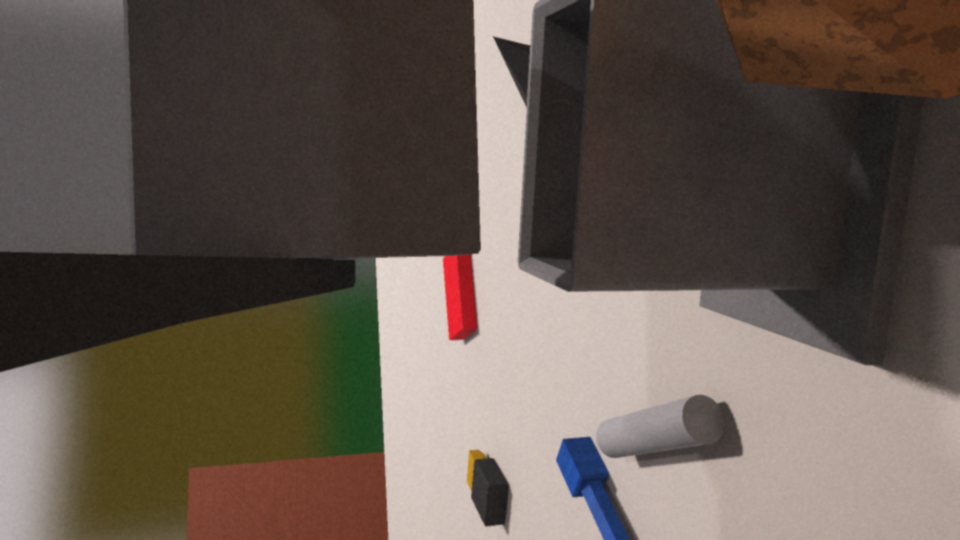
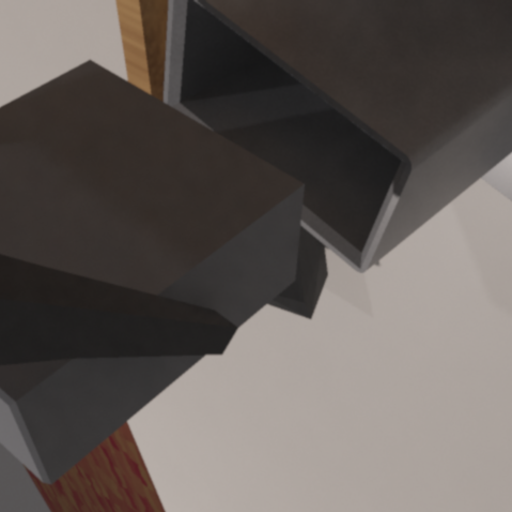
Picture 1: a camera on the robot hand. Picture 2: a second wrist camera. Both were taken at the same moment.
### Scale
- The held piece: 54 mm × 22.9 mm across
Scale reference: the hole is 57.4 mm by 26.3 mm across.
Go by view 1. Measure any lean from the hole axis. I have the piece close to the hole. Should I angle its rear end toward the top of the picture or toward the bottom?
Top
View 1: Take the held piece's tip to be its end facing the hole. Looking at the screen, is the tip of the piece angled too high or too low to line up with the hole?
Too high
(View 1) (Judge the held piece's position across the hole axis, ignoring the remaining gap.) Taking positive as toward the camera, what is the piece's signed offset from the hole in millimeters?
+2 mm
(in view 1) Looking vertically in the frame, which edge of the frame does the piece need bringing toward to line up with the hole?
The bottom edge
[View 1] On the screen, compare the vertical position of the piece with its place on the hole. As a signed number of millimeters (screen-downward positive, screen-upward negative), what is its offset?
-1 mm
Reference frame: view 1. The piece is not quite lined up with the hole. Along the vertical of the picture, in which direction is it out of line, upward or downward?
Upward
